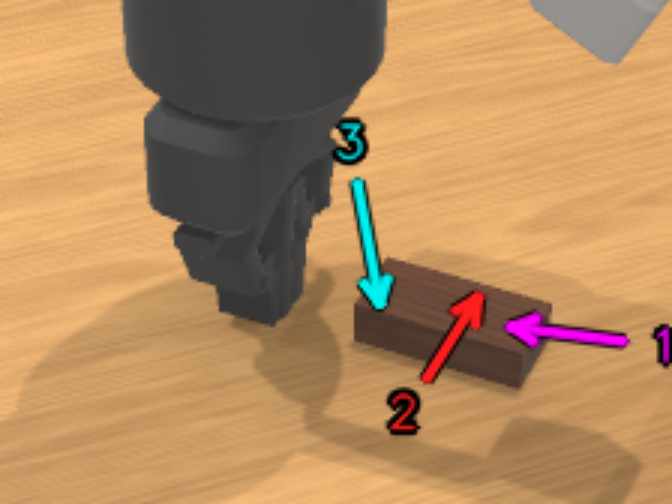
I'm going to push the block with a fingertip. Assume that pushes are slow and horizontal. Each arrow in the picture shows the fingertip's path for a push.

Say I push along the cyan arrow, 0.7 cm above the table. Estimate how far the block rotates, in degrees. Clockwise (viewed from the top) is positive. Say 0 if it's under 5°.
-33
